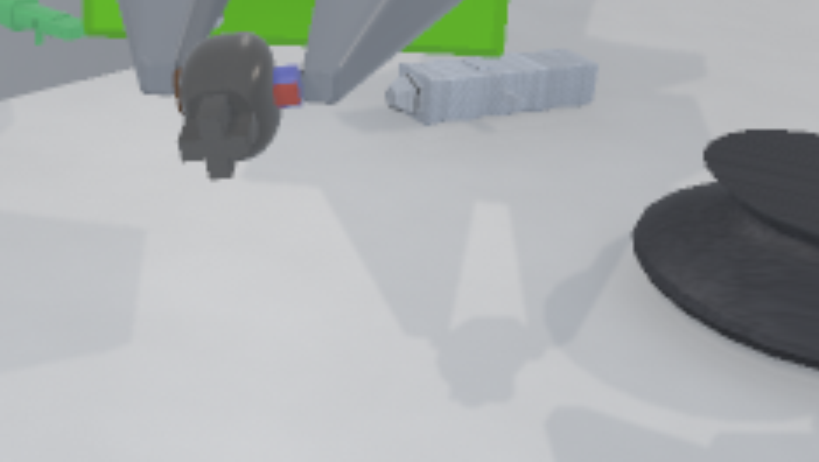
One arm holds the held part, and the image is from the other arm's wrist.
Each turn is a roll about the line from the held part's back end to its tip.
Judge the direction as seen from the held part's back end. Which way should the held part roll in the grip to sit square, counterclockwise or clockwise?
counterclockwise
